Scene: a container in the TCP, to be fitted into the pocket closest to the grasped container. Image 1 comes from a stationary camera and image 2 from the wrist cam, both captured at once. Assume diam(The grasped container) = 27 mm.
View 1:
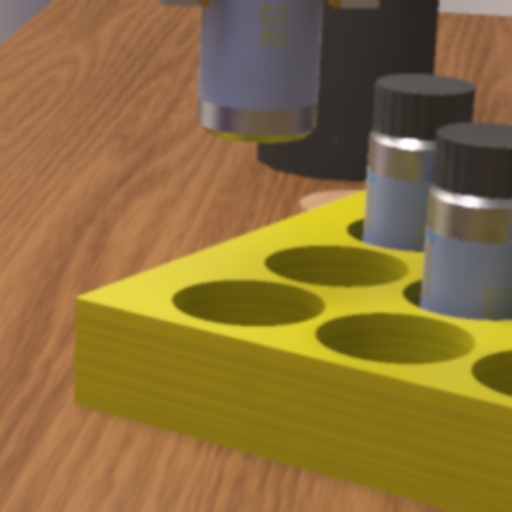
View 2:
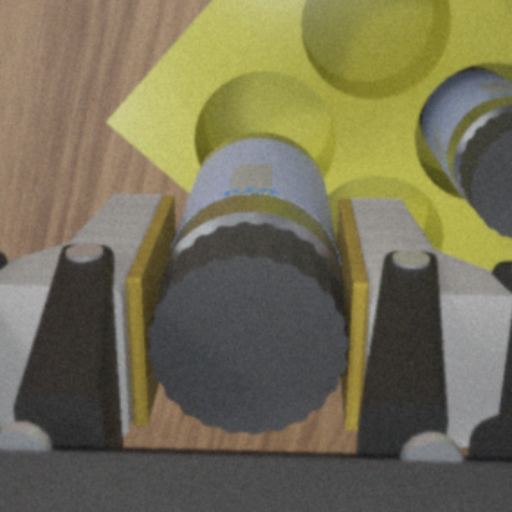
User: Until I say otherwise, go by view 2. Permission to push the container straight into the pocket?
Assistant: Yes. It's lined up and straight, so guide it straight in.
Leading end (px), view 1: (256, 131)
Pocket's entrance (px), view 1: (248, 302)
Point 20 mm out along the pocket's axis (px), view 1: (252, 219)
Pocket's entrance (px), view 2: (265, 142)
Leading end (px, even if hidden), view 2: (260, 193)
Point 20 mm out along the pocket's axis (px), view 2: (262, 164)
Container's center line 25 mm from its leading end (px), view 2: (256, 238)
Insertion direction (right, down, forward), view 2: [0.02, -0.33, 0.94]
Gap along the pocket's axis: 40.6 mm
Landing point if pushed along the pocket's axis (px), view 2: (265, 141)
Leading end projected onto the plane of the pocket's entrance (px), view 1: (248, 302)
